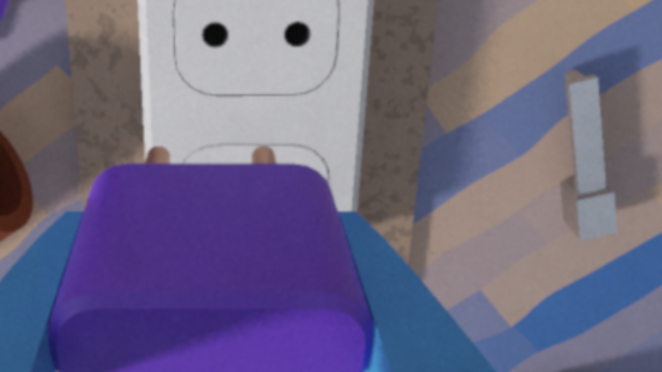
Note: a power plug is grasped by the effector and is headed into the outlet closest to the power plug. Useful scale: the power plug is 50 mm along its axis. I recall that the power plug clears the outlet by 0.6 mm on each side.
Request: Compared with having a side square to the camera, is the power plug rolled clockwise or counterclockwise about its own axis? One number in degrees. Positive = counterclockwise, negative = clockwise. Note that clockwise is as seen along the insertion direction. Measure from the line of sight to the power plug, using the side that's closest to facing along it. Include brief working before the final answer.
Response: Across its tip, its midline runs from (147, 155) to (274, 155)
Square to the camera, that would run from (147, 155) to (274, 155)
So it's rolled about 0°
Answer: 0
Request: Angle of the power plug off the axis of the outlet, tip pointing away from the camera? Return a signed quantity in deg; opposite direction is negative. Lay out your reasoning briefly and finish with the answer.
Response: If it were straight, the power plug would be seen about 28° from end-on
It's seen about 28° from end-on
Its tail end leans 28 - 28 = 0°
Answer: 0
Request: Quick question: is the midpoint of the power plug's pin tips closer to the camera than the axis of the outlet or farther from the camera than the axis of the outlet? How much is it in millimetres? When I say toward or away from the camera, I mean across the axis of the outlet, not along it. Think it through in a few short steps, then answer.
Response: Tip at (210, 155), outlet at (256, 34)
Gap along the axis ≈ 41.6 mm
Pushed straight in, it lands at (210, 73)
Its miss has a component of 34.7 px farther from the camera
Scale that way ≈ 4.04 px/mm
Offset = 34.7 / 4.04 = 8.6 mm
Answer: Farther, 8.6 mm
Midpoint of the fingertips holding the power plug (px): (210, 230)
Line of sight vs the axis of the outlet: 18°
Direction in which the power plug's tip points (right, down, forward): [0.00, -0.37, 0.93]
